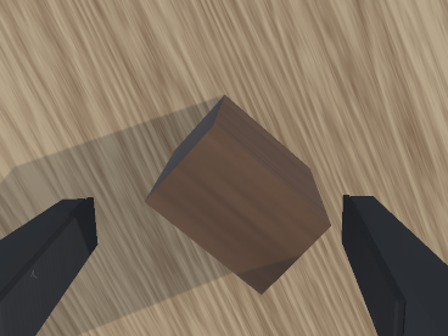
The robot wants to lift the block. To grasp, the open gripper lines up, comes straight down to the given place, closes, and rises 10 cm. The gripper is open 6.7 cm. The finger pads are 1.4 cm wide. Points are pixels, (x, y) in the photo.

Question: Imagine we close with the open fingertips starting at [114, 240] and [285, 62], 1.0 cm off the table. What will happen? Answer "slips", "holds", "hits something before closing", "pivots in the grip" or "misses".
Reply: holds
